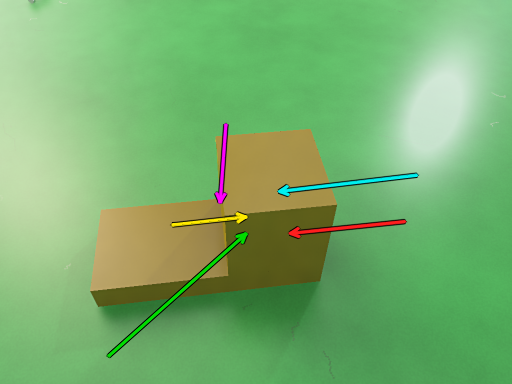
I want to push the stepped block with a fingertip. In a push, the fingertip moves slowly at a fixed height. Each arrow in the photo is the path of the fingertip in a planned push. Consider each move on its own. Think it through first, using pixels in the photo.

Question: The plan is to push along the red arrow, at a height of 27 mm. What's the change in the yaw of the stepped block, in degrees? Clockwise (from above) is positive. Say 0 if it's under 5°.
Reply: Center of mass: (241, 221)
Path: (404, 221) to (290, 233)
Looking along the push, its line passes 14 mm left of the center of mass.
Pushing on the left turns it clockwise.
Answer: 25

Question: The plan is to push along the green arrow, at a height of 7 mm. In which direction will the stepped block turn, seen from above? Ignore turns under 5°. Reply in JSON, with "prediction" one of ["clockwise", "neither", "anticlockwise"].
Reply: Center of mass: (241, 221)
Path: (108, 355) to (245, 234)
Looking along the push, its line passes 1 mm left of the center of mass.
The fingertip meets that side 49° from head-on, so it slides along it, and the force ends up left of the center of mass.
That turns it clockwise.
Answer: {"prediction": "clockwise"}
